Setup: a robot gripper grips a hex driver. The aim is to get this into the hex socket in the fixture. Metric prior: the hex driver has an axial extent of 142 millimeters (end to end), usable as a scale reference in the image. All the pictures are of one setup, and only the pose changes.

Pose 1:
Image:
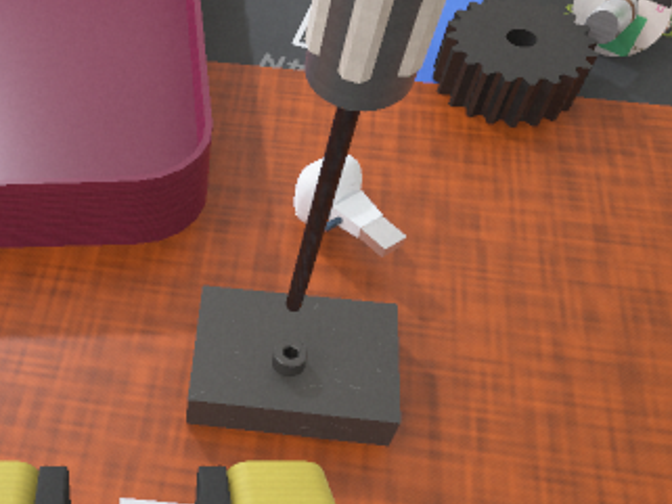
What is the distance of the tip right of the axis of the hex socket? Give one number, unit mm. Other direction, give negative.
-2.5
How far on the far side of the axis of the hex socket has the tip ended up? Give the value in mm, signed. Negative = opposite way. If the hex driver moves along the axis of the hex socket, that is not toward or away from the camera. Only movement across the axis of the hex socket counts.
-2.1
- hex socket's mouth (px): [291, 352]
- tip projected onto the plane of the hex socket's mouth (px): [281, 355]

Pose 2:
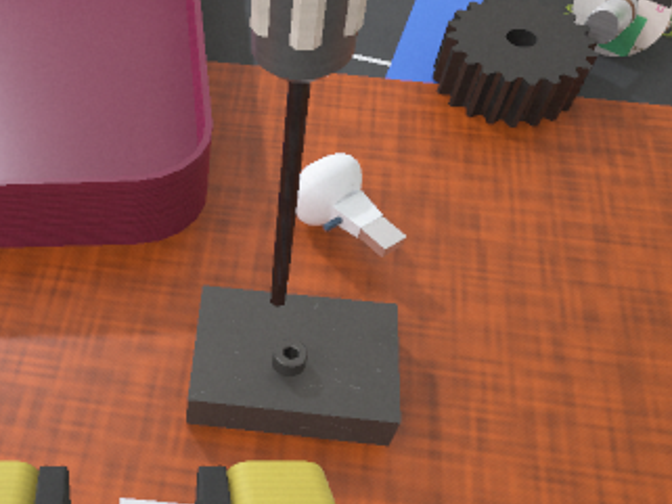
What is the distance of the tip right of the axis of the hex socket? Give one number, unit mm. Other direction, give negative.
-6.9
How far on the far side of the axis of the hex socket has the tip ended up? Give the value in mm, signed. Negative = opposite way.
2.8
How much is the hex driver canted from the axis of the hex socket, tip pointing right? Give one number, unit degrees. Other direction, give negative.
4
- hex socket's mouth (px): [291, 352]
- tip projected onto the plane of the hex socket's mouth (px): [269, 340]

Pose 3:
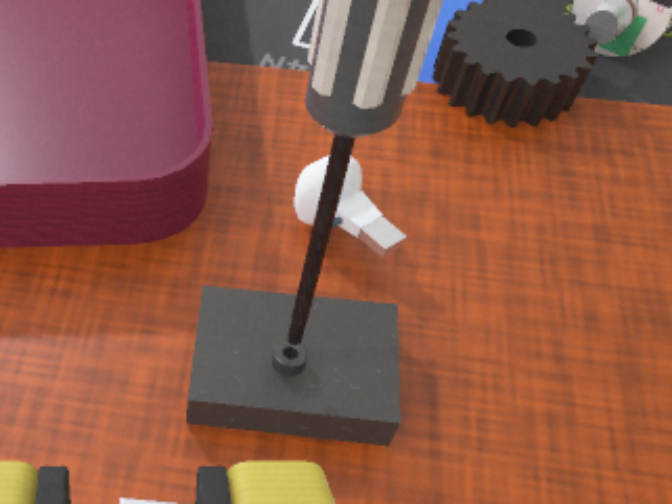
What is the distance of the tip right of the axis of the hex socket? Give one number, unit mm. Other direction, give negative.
0.0
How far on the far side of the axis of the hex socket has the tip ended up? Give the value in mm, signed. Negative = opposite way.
0.0
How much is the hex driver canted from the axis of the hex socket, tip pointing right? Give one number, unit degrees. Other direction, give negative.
0
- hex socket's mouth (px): [291, 352]
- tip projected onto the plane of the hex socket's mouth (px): [291, 352]

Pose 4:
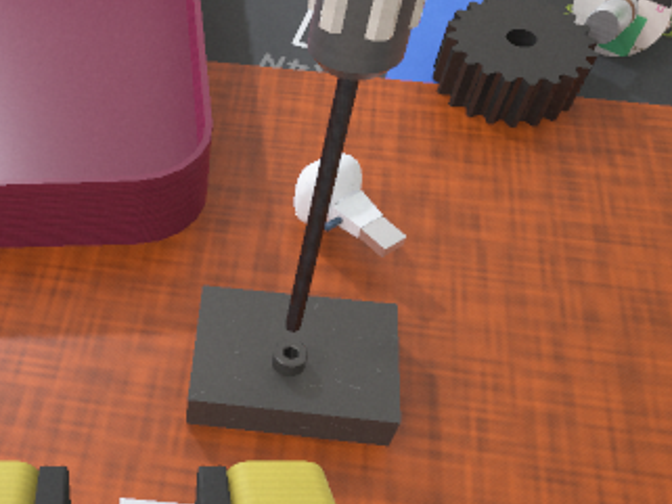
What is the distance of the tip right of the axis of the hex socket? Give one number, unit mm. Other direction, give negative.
-1.3
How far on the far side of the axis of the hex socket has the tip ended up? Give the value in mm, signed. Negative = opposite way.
-0.9
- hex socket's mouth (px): [291, 352]
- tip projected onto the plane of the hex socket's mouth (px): [286, 353]

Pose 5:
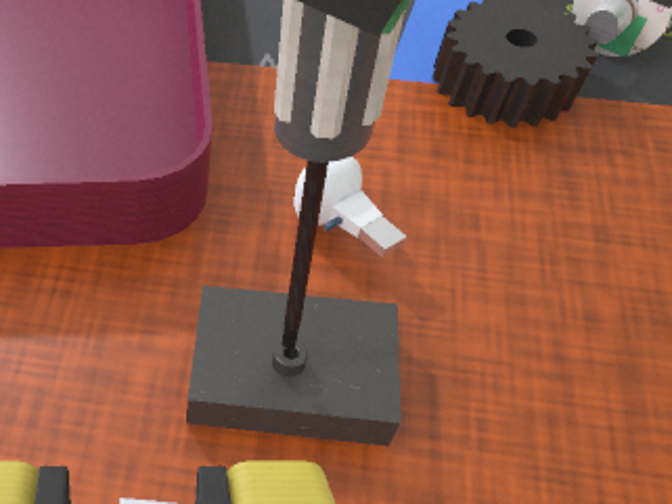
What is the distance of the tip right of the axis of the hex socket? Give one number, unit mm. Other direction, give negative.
-1.2
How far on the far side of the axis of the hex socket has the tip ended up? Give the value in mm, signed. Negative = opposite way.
-0.6
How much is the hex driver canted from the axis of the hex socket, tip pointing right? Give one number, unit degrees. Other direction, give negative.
3
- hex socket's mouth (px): [291, 352]
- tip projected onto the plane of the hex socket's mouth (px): [286, 352]

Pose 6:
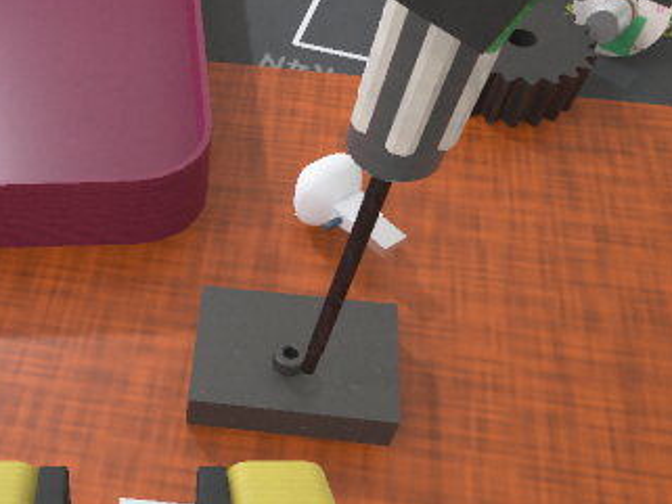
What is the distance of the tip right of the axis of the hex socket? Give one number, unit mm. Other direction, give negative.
5.9
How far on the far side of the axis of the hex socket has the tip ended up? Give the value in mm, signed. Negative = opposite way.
-7.4
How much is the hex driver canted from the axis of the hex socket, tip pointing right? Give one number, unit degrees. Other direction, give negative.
-3
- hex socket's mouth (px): [291, 352]
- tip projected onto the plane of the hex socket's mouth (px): [305, 376]

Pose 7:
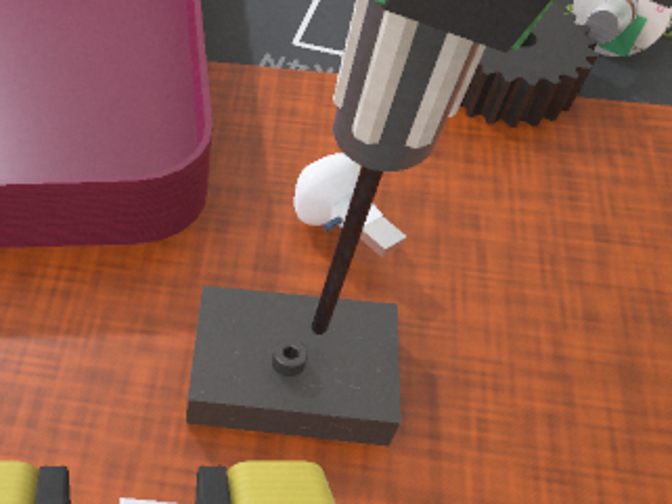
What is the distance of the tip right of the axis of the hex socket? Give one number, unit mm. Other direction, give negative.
5.9
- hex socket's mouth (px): [291, 352]
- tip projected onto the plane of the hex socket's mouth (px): [311, 355]
